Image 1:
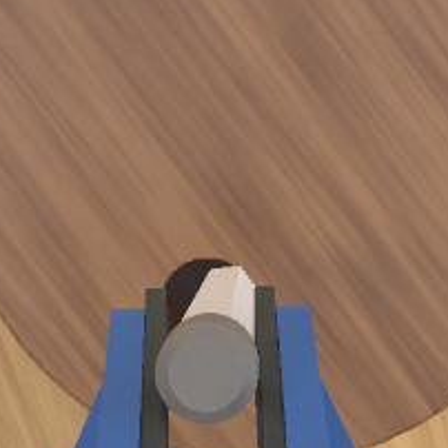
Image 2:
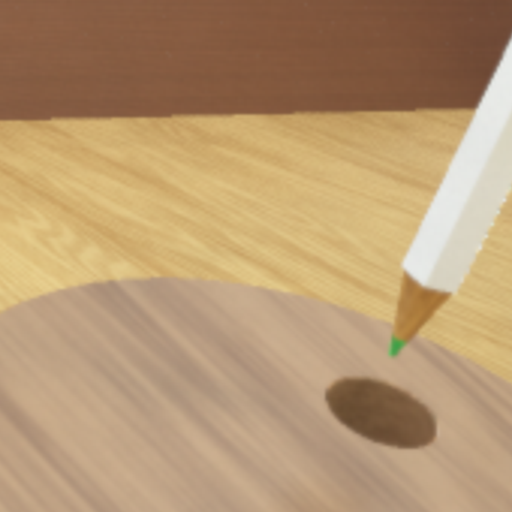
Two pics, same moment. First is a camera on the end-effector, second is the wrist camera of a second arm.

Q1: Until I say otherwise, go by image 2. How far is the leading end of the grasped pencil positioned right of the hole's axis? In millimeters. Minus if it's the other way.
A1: -1.5
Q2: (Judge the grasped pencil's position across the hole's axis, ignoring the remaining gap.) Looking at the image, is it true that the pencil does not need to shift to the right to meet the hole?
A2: No
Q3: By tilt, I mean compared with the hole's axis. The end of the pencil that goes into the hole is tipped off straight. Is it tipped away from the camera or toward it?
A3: away
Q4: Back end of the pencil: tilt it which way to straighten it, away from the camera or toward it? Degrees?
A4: Away from the camera, 2°
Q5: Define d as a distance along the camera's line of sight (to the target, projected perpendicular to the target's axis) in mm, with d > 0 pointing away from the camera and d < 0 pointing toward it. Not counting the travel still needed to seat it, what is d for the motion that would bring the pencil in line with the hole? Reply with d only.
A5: 4.3
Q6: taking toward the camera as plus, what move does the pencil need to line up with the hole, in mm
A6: -4.3 mm
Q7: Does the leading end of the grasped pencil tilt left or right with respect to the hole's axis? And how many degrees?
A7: left, 4°
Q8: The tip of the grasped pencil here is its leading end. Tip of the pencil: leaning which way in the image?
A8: Left
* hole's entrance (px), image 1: x=207, y=305
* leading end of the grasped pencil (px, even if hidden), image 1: x=229, y=286
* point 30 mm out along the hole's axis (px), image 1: x=213, y=335
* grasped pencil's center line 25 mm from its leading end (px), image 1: x=226, y=300
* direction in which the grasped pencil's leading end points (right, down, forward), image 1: [0.03, -0.10, 0.99]
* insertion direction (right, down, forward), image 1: [-0.03, -0.15, 0.99]
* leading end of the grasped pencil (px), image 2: x=391, y=355
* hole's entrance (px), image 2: x=382, y=411
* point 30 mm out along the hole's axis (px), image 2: x=477, y=181
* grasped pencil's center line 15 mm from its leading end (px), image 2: x=447, y=243
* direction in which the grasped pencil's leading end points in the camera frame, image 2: [-0.33, 0.71, 0.62]
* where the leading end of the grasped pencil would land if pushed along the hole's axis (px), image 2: x=363, y=424
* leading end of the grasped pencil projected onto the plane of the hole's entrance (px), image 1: x=227, y=279
